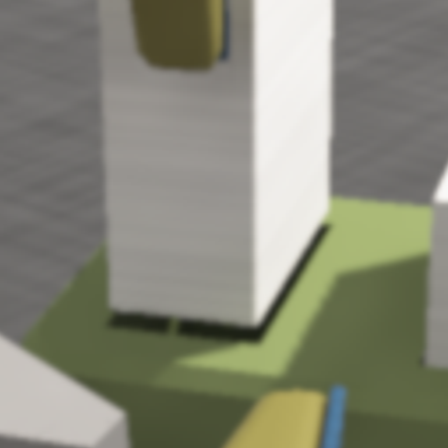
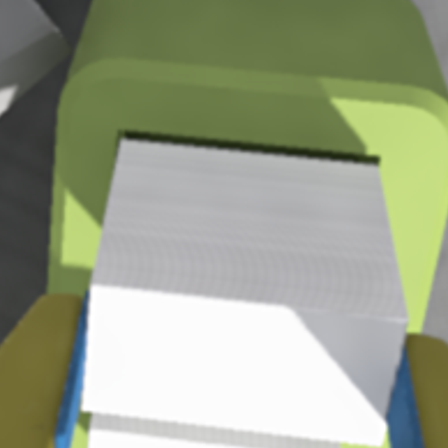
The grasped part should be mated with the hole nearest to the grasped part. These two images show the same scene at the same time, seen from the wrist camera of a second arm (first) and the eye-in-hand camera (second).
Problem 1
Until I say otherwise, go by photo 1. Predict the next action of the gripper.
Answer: It's lined up and straight, so guide it straight in.
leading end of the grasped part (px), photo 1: (224, 258)
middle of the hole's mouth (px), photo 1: (224, 272)
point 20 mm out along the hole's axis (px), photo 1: (223, 101)
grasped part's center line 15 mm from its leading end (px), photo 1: (223, 130)
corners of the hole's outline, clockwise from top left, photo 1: (194, 210), (332, 224), (260, 345), (103, 326)
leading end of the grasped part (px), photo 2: (240, 208)
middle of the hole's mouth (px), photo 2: (240, 202)
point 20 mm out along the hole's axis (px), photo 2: (239, 280)
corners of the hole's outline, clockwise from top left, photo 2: (117, 128), (381, 155), (358, 272), (108, 245)
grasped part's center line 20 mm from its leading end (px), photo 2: (239, 287)
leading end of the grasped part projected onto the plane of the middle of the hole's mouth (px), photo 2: (240, 202)
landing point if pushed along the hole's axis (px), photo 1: (224, 272)
